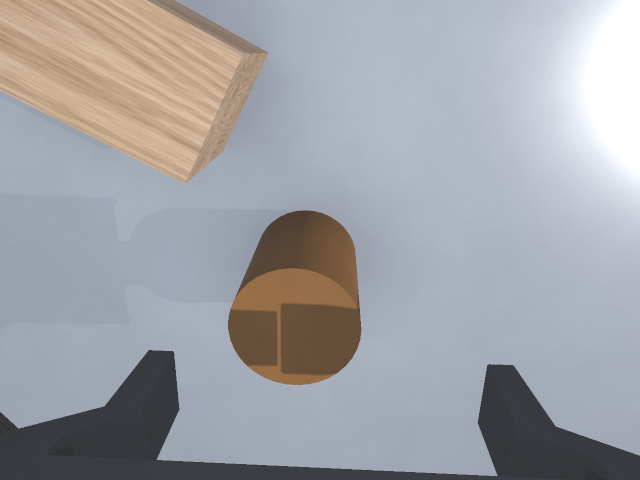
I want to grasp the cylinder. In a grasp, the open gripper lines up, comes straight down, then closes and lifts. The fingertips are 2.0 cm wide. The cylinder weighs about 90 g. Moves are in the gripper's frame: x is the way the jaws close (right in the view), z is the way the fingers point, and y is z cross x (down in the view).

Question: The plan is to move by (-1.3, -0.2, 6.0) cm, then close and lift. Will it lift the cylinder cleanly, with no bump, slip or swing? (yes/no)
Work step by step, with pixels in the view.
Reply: Open fingertips: (190, 283) and (409, 291)
Their height above the table: 3.2 cm
Way in: clear.
The fingers overlap it by 3.1 cm from their tips.
Width at the pads: 4.4 cm
Once gripped, the pads press on it head-on.
Weight: about 90 g
Center of mass: (301, 288), 0.0 cm horizontally from the middle of where it's gripped
The pads can hold that.
Answer: yes
